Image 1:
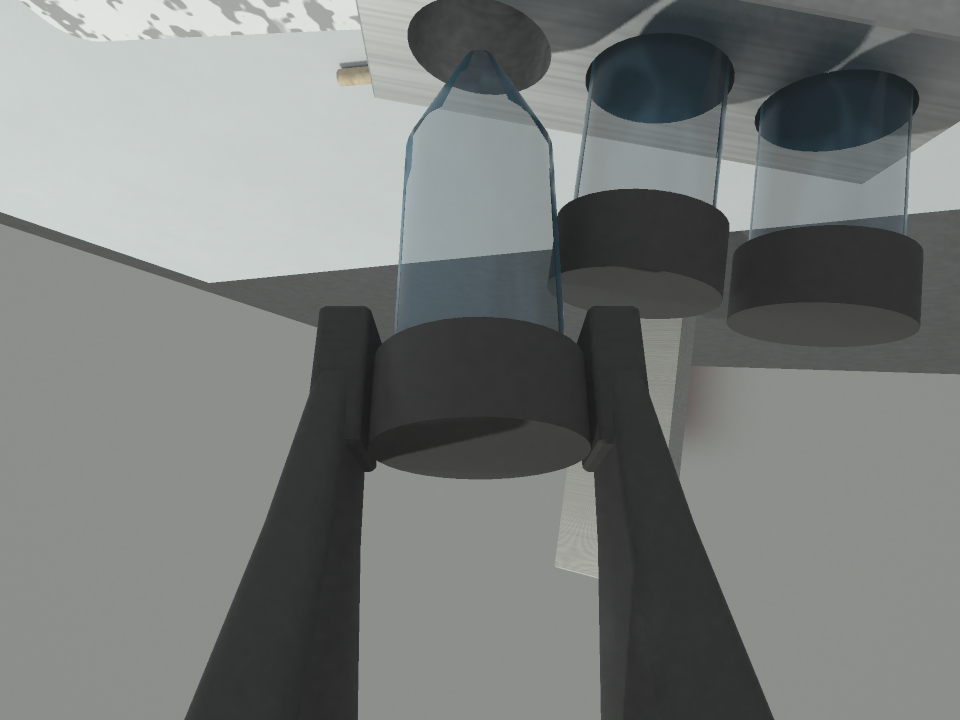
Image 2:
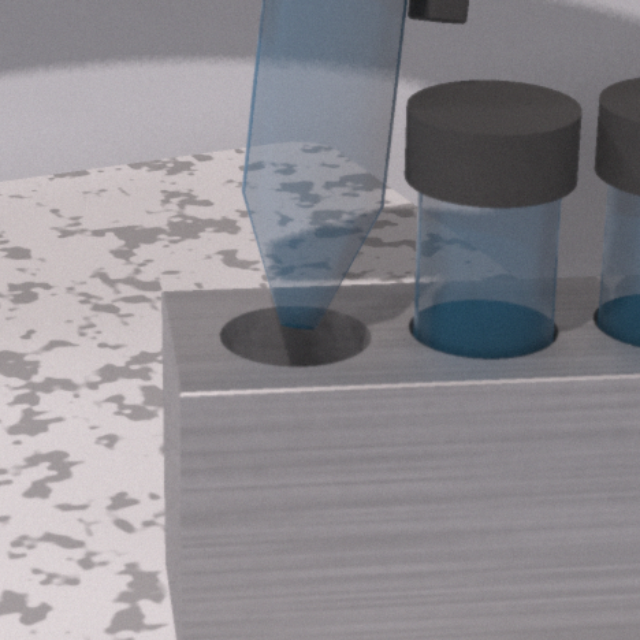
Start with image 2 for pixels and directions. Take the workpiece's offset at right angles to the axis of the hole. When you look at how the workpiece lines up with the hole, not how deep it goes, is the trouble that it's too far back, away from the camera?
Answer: No

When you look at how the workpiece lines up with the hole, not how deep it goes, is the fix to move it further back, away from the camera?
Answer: Yes

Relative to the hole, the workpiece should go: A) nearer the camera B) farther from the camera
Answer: B

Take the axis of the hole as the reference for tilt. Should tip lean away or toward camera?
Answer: away

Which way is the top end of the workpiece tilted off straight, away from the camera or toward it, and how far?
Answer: Away from the camera, 17 degrees

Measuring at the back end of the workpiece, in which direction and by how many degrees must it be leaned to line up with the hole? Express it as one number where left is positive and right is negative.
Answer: +6°

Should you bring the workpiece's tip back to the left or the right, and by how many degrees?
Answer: The right, 6°
